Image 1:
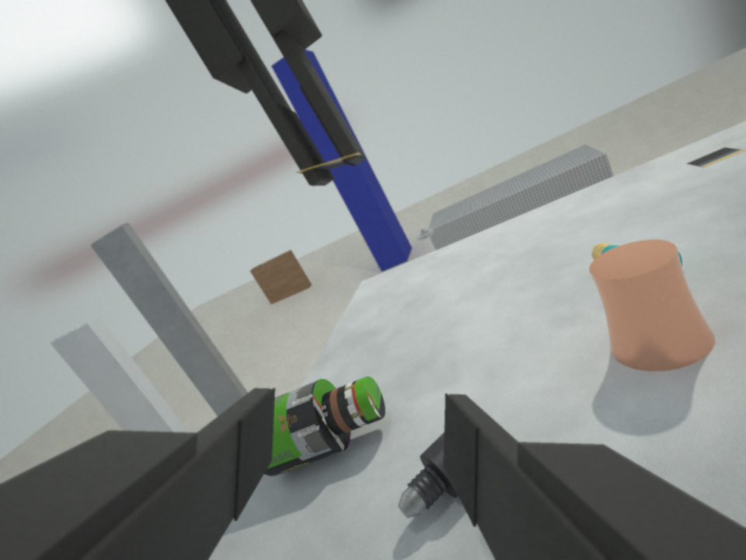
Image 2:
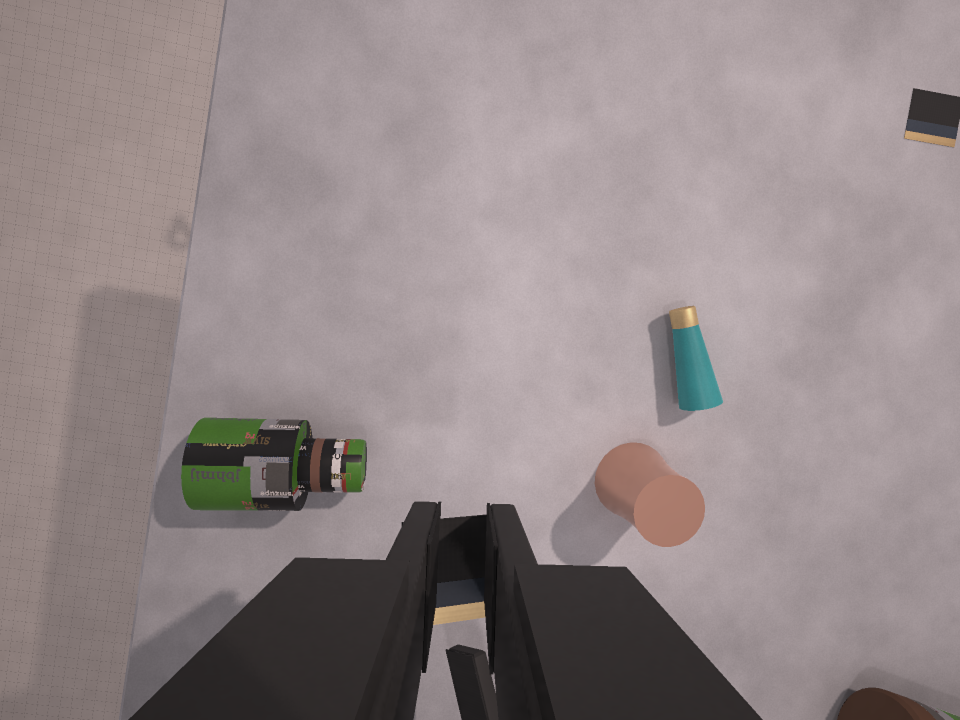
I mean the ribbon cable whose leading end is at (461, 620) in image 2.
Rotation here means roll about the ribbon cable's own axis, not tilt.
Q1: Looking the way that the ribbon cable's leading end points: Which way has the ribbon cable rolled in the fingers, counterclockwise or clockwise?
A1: counterclockwise
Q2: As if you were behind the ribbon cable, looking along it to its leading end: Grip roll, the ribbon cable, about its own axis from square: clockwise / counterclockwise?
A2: counterclockwise
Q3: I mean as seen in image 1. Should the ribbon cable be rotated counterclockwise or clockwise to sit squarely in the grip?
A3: counterclockwise
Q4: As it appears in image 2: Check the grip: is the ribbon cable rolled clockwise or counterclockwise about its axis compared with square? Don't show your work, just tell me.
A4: counterclockwise
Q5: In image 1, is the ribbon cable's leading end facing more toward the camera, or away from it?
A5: toward
